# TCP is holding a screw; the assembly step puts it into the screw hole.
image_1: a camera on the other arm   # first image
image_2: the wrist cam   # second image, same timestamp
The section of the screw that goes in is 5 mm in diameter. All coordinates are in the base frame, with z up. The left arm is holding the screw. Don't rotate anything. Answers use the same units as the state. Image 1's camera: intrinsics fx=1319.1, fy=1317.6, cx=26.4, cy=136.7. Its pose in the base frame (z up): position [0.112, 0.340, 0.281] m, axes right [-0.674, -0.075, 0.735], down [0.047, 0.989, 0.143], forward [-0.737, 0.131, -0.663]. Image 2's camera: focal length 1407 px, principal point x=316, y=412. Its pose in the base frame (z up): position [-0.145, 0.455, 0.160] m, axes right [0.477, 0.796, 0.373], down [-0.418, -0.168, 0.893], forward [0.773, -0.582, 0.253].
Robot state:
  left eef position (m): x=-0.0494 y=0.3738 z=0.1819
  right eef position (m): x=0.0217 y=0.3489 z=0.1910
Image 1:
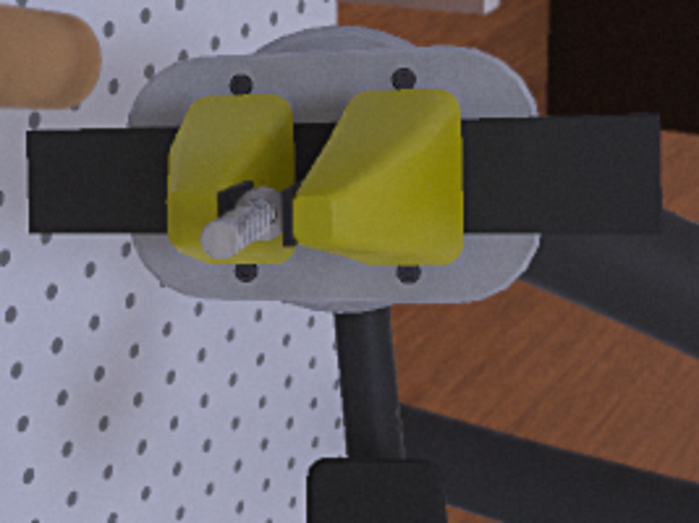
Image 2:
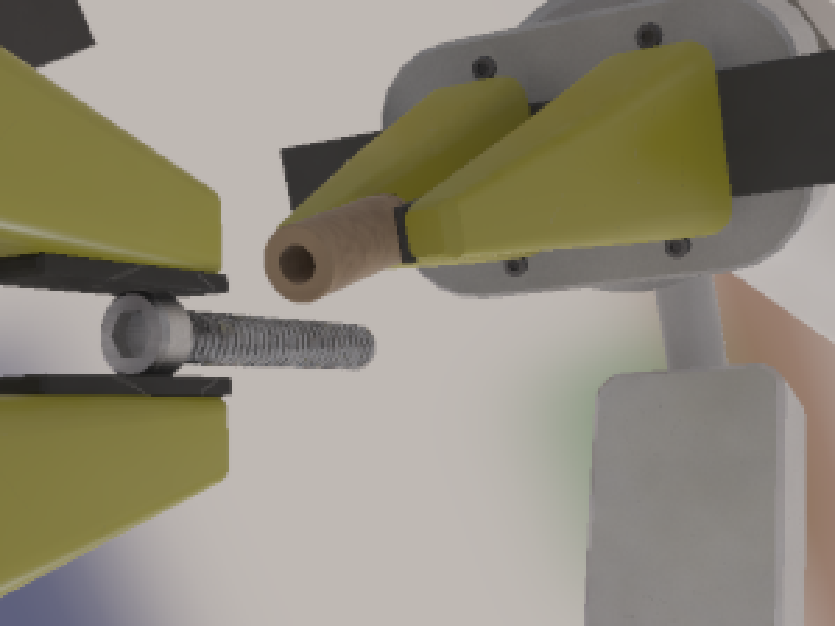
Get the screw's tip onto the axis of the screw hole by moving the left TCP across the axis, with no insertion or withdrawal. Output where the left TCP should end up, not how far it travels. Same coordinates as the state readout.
x=-0.0494 y=0.3541 z=0.1726
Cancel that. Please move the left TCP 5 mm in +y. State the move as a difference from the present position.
x=0.0000 y=0.0050 z=0.0000
